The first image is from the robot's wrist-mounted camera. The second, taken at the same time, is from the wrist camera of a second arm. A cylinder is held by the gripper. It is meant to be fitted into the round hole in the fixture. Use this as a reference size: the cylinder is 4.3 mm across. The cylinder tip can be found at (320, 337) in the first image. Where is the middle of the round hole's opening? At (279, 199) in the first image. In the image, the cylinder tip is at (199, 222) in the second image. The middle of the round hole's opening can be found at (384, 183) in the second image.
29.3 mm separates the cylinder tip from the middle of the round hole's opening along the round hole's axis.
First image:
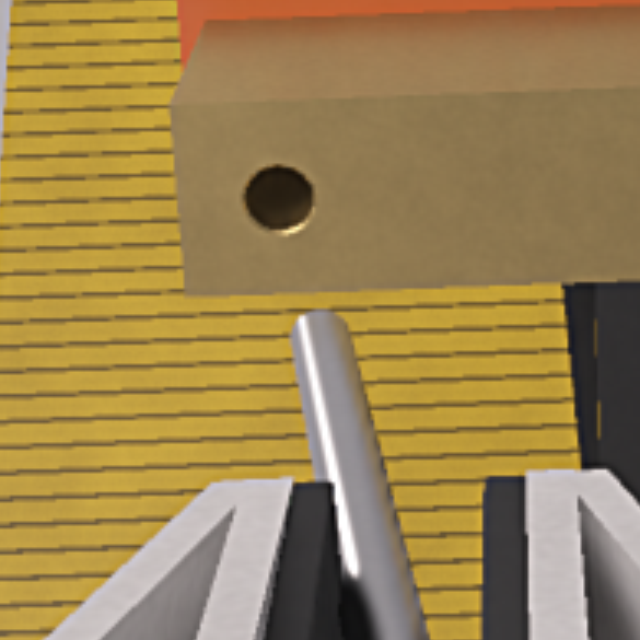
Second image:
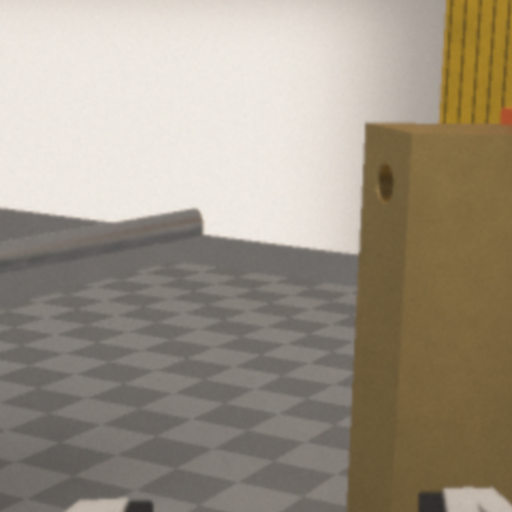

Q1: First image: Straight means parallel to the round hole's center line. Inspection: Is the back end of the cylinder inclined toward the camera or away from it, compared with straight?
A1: The back end is inclined 6° toward the camera.
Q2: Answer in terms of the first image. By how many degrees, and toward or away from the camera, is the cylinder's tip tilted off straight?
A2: 6 degrees, away from the camera.
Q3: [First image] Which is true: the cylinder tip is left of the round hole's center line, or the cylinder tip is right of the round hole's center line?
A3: Right
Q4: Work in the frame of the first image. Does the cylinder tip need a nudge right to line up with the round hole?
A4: No
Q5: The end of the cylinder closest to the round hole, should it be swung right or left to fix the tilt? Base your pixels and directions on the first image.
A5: It should be swung right.
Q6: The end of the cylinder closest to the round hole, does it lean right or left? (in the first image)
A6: It leans left.
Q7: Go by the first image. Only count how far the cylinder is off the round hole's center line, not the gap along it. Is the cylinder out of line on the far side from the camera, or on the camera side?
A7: On the camera side, 2 mm.
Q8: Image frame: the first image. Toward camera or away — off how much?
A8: 2 mm toward the camera.
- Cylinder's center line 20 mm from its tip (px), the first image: (344, 447)
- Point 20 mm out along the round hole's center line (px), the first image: (256, 293)
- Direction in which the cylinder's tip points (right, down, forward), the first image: [-0.16, -0.22, 0.96]
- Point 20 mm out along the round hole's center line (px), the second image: (260, 184)
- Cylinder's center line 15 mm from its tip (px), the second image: (98, 240)
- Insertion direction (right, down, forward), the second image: [0.92, -0.03, 0.38]
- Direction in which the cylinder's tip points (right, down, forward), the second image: [0.89, -0.18, 0.42]
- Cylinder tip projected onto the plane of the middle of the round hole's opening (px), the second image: (383, 218)
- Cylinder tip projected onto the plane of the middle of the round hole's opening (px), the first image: (343, 192)
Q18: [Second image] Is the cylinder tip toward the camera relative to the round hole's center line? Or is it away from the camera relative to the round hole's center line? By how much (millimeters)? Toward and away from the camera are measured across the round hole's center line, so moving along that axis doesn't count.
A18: 0 mm
